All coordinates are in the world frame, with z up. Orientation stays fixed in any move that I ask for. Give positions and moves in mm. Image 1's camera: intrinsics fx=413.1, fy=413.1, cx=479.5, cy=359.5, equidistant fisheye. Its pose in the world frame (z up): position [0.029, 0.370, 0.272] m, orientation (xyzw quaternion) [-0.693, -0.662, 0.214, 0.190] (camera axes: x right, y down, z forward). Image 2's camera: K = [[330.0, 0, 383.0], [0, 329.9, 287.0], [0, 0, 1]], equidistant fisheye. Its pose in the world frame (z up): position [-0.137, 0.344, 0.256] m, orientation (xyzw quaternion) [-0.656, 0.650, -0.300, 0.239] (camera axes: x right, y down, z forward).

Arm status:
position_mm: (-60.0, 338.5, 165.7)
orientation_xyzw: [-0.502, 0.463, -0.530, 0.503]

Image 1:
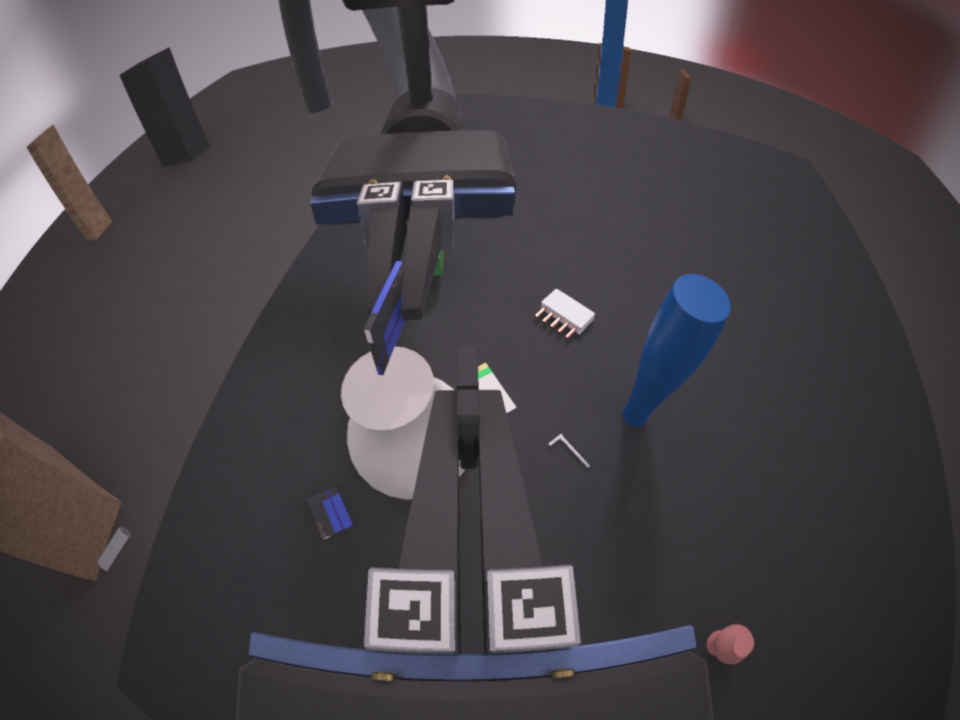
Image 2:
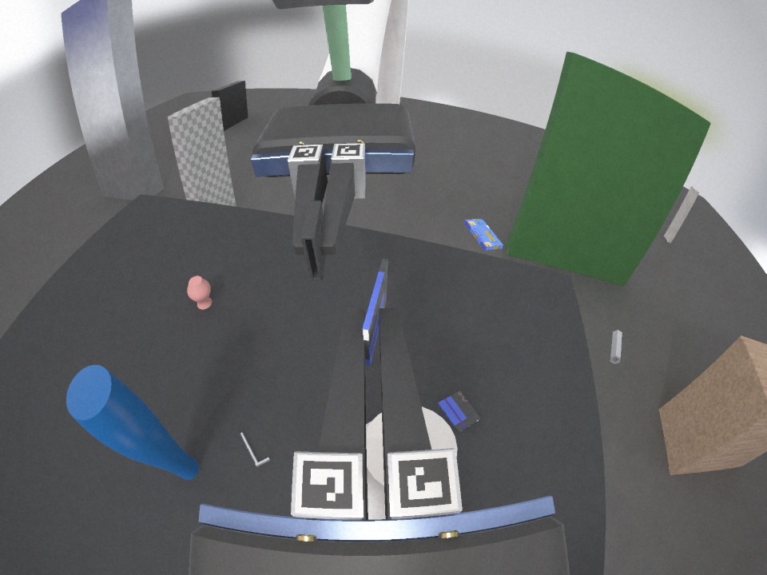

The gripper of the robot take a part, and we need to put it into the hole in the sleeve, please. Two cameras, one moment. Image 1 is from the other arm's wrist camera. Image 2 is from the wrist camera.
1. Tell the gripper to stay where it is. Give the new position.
(-60.0, 338.5, 165.7)
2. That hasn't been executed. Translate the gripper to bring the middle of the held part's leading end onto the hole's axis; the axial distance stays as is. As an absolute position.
(-59.8, 368.4, 164.3)
